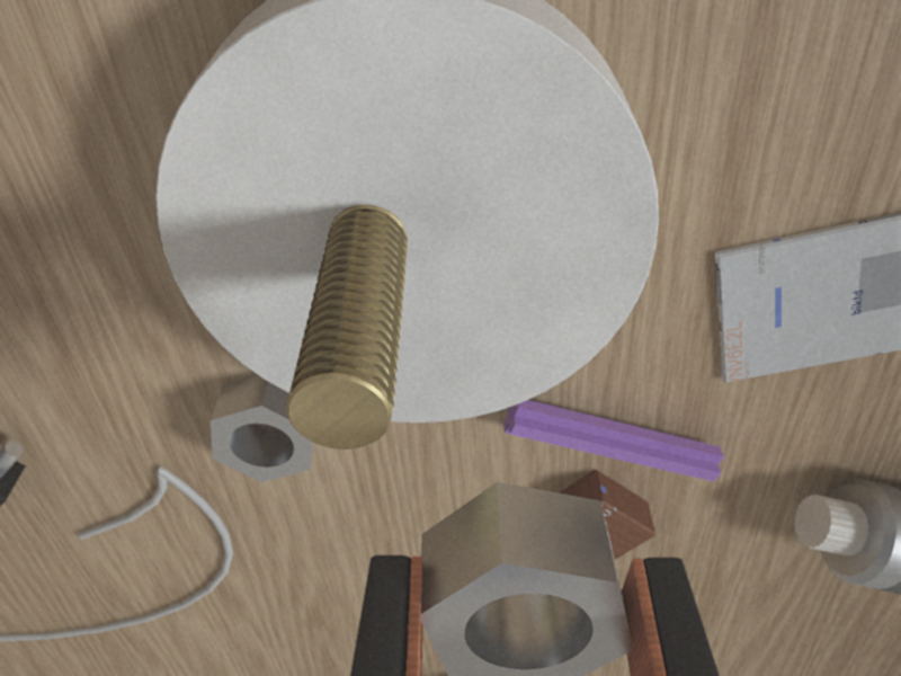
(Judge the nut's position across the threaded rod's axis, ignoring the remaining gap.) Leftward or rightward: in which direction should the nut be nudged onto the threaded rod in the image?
Leftward

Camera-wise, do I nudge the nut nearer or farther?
nearer

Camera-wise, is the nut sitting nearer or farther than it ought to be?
farther

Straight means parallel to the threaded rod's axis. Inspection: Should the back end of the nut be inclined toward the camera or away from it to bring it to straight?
The back end should be inclined 4° away from the camera.

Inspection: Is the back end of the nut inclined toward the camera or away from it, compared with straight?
The back end is inclined 4° toward the camera.

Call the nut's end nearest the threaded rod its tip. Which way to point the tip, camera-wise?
Toward the camera.
